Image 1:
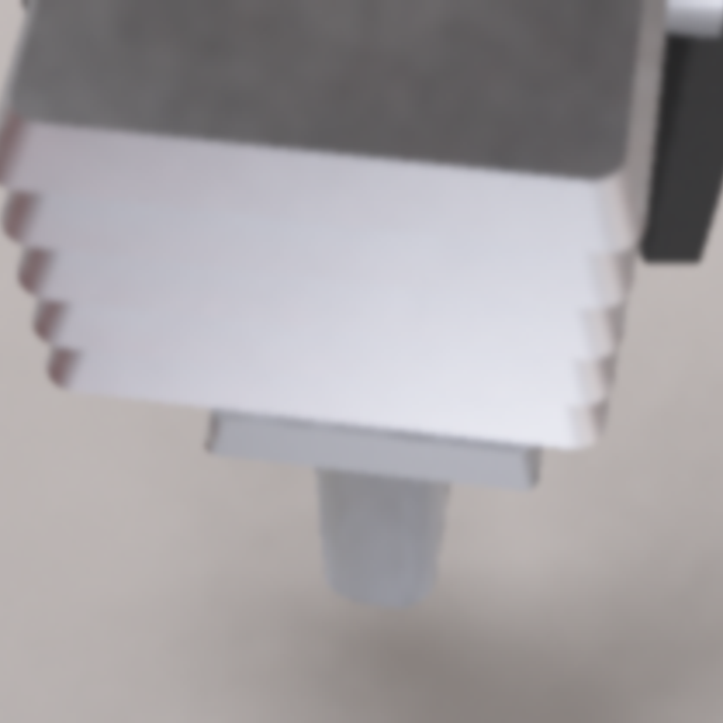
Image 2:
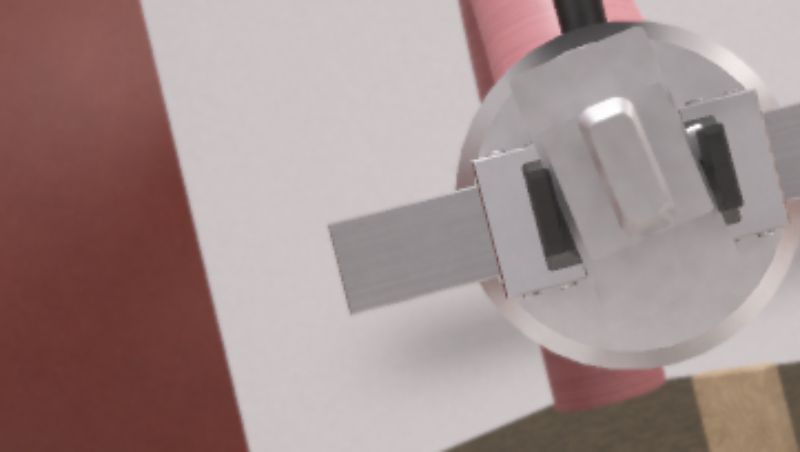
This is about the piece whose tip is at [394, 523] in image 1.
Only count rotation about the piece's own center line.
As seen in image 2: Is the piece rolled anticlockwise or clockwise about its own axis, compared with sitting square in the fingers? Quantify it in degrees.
8° anticlockwise
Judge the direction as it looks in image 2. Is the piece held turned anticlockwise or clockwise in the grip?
Anticlockwise
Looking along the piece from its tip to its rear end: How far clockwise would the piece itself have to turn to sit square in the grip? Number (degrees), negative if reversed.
8
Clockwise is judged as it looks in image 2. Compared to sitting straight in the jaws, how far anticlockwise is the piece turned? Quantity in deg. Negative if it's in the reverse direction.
8
